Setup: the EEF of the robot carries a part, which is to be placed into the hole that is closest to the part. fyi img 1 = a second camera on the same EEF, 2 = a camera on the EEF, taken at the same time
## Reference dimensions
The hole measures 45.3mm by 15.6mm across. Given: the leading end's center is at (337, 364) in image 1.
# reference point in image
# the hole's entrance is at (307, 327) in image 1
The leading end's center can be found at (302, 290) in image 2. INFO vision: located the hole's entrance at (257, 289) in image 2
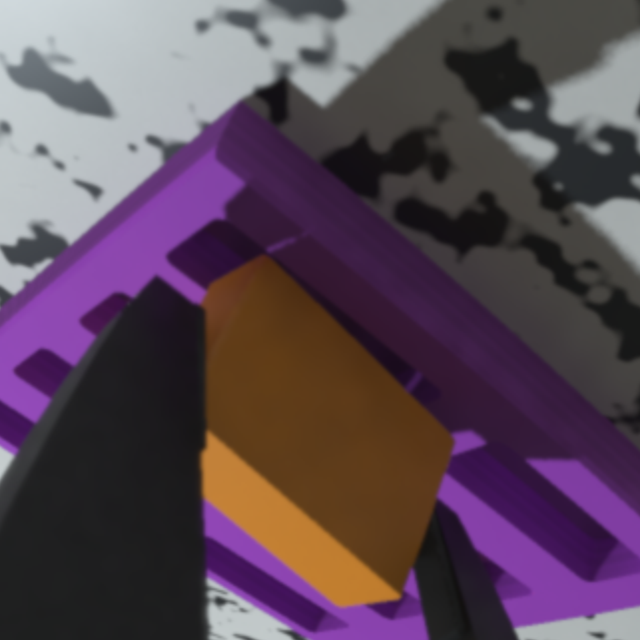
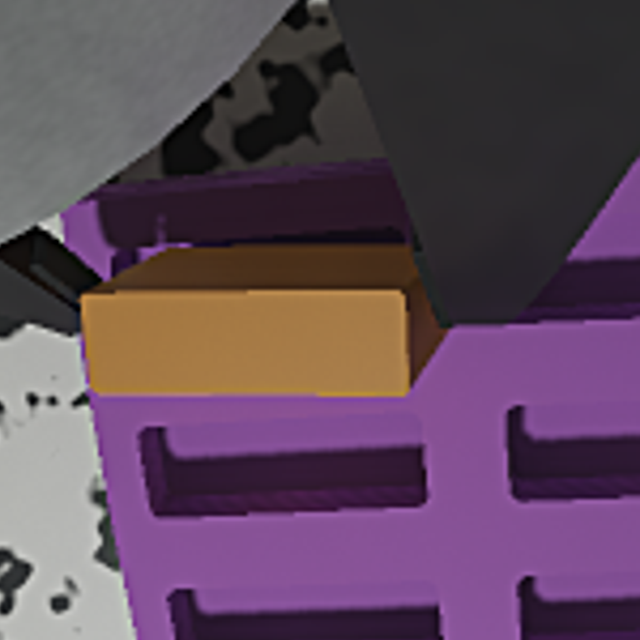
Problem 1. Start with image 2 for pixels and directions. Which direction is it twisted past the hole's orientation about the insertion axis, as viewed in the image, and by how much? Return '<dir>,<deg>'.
clockwise,3
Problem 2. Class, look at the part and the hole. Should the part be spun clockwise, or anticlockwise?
anticlockwise
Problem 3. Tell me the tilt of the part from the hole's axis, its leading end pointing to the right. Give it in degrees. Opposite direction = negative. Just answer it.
+5
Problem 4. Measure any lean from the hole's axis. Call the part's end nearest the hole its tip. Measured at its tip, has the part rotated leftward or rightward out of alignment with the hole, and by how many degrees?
Rightward, 5°
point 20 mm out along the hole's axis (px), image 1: (266, 437)
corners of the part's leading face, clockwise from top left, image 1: (207, 284), (265, 252), (459, 442), (396, 460)
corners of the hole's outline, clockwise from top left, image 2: (108, 251), (404, 225), (412, 330), (122, 350)
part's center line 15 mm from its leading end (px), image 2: (270, 316)
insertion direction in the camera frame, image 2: [0.00, -0.39, 0.92]
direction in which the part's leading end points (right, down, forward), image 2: [0.08, -0.39, 0.92]
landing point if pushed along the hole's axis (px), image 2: (304, 287)
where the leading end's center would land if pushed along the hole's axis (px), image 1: (340, 354)
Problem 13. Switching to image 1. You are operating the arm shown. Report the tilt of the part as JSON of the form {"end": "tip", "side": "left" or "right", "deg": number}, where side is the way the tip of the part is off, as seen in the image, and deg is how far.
{"end": "tip", "side": "right", "deg": 4}
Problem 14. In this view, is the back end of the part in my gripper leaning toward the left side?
Yes
